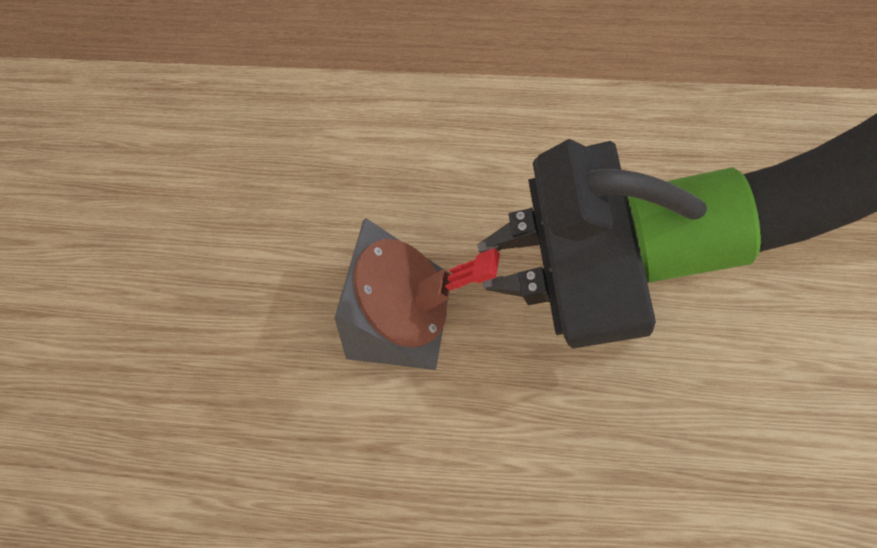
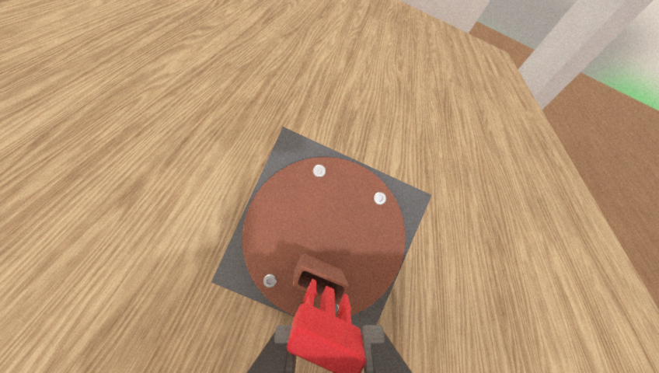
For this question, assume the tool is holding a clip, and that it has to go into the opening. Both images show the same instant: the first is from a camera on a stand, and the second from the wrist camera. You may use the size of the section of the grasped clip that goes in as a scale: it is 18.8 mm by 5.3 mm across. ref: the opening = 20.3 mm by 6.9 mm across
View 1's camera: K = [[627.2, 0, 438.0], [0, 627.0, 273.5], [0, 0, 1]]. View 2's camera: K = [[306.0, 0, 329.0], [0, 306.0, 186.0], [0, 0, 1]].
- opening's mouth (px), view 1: [446, 284]
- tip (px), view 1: [449, 279]
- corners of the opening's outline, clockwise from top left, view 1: [444, 271], [451, 275], [447, 297], [440, 292]
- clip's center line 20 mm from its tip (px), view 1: [469, 272]
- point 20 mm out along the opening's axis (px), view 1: [464, 274]
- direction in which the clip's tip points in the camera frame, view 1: [-0.73, 0.29, 0.62]
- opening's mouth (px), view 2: [321, 285]
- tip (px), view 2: [327, 292]
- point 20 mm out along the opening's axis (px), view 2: [324, 302]
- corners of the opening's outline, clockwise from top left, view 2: [303, 269], [345, 287], [339, 302], [296, 284]
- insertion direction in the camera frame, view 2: [-0.08, 0.02, 1.00]
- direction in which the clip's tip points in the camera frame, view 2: [0.00, -0.07, 1.00]
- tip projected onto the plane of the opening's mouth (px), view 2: [327, 290]
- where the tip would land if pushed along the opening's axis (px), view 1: [447, 281]
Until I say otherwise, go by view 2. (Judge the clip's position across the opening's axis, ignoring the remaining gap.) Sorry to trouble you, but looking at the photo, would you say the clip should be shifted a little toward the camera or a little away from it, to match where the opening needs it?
toward
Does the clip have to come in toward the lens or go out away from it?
in
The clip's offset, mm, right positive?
2 mm
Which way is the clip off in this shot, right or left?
It's off to the right.
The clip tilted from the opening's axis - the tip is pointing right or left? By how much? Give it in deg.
5° right
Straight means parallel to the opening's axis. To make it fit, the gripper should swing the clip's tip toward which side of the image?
Left
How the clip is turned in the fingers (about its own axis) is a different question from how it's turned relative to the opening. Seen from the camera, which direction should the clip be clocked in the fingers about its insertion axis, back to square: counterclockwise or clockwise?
counterclockwise
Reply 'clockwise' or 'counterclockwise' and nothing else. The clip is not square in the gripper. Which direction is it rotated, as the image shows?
clockwise
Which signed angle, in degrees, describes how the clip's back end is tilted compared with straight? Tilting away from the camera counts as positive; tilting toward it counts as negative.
+4°
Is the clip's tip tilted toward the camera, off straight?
Yes.
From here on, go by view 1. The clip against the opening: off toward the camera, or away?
away
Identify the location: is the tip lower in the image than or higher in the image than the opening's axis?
higher
